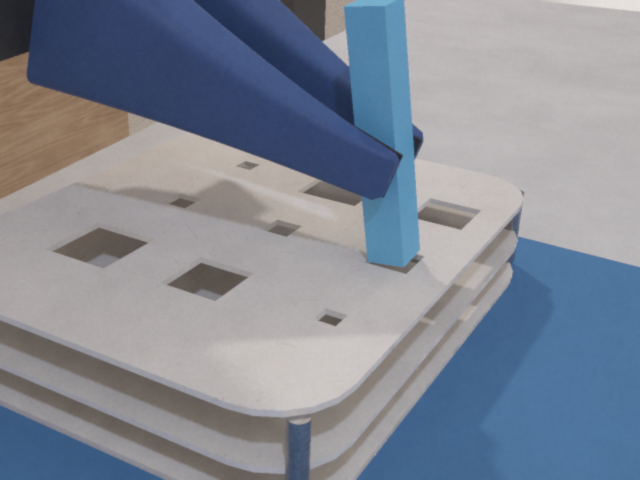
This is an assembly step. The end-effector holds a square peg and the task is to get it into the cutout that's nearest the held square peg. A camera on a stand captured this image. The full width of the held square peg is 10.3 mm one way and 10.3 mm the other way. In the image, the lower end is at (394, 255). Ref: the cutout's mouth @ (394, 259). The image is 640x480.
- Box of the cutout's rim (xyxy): [364, 245, 424, 273]
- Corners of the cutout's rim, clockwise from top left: (364, 262), (384, 245), (424, 256), (406, 273)
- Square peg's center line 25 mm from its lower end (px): (387, 166)
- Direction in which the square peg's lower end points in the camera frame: [0.11, 0.90, 0.43]
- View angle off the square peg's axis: 63°
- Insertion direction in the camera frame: [-0.03, 0.89, 0.45]
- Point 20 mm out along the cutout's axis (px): (400, 188)
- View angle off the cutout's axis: 63°
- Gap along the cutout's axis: 1 mm
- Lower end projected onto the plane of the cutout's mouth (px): (393, 259)
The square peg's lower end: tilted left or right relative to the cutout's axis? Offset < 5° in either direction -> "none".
Right
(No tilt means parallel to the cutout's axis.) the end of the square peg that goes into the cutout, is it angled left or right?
right
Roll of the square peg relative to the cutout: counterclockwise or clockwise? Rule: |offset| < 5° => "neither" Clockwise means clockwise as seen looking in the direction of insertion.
neither
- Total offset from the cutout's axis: 0 mm
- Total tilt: 8°
